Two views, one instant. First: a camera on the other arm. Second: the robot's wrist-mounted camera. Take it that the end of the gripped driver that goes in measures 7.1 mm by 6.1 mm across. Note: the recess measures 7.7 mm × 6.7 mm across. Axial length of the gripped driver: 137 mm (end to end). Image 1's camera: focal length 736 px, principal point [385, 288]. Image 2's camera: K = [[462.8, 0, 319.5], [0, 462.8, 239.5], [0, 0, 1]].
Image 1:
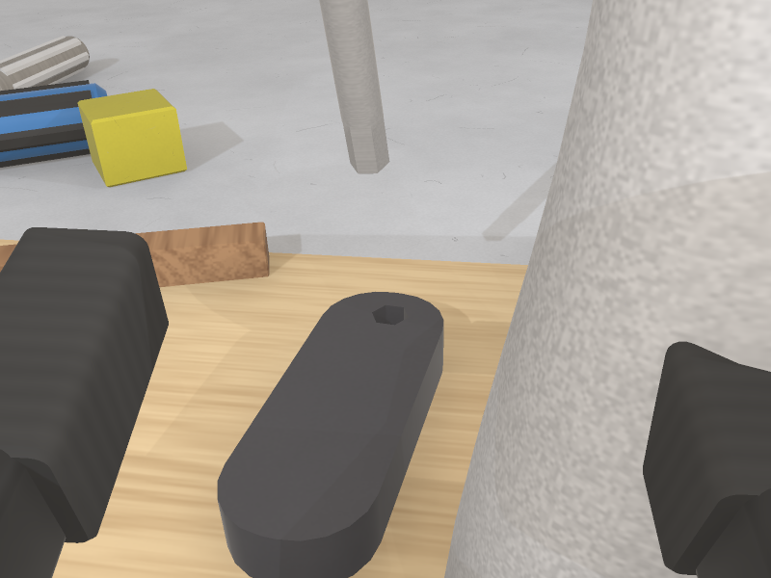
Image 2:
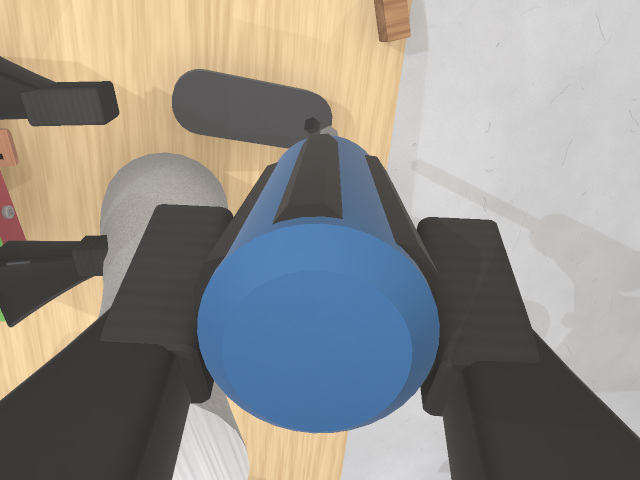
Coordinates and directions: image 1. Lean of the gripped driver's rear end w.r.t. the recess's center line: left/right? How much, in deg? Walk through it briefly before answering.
Tip at [370, 164]
20 mm back along its center line: [353, 62]
If it were straight, that would be at [364, 48]
The difference has a component of 11.1 px left
At about 6.23 px/mm, that's 11.1 / 6.23 = 1.8 mm
Its rear end leans asin(1.8 / 20) = 5° that way, so its tip points right
Answer: 5° left

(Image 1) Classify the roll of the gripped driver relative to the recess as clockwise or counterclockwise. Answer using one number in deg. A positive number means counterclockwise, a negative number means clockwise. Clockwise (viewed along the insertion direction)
9

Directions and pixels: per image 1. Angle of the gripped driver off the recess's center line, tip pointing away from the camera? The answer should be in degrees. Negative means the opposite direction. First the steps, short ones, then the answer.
If it were straight, the gripped driver would be seen about 69° from end-on
It's seen about 53° from end-on
Its rear end leans 69 - 53 = 16° toward the camera, so its tip points away from the camera
Answer: 16

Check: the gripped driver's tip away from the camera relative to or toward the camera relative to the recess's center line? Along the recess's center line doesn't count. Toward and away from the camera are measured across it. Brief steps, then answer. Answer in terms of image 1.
Image 1: tip at [370, 164], recess at [390, 314]
Image 2: tip at [328, 135], recess at [312, 125]
Let g be the gap along the axis, d the offset away from image 1's camera, and s the offset to the right in image 1
s ≈ -2.6 mm
In image 1 it looks 26.8 mm out along the axis: 0.84 g + 0.54 d + 0.01 s = 26.8
In image 2 it looks -0.8 mm across the axis (down is positive): -0.69 d + 0.73 s = -0.8
Solving: g = 33.0 mm, d = -1.6 mm
Answer: toward
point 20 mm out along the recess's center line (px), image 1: [386, 225]
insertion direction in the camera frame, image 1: [0.03, 0.86, 0.51]
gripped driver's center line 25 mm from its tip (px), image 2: [328, 146]
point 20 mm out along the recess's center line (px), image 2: [324, 134]
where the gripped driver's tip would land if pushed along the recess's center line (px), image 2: [308, 120]
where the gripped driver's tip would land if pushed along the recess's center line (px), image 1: [377, 319]
